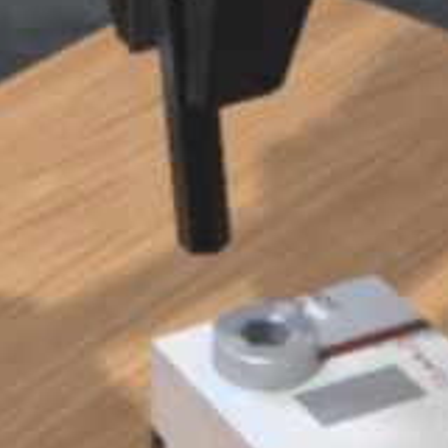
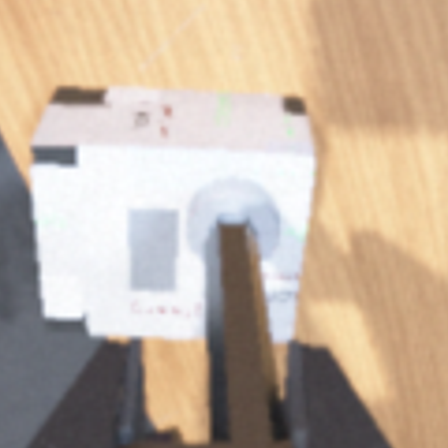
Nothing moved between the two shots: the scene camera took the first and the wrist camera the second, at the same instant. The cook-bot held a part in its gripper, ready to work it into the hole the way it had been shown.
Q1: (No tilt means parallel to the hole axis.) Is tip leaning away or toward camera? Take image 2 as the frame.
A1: away

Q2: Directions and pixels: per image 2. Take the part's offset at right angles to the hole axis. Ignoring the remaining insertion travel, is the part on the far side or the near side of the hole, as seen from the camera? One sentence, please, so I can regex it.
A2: It is on the near side.

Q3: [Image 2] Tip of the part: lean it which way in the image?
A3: Right

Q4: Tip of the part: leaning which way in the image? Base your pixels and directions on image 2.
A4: Left
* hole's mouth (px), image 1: (265, 330)
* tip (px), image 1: (204, 244)
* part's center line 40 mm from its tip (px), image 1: (186, 51)
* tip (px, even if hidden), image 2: (230, 242)
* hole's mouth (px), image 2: (232, 234)
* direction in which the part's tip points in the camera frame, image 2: [-0.04, -0.55, 0.83]
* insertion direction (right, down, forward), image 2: [0.01, -0.62, 0.79]
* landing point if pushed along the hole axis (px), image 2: (231, 175)
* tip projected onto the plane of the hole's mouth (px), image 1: (203, 353)
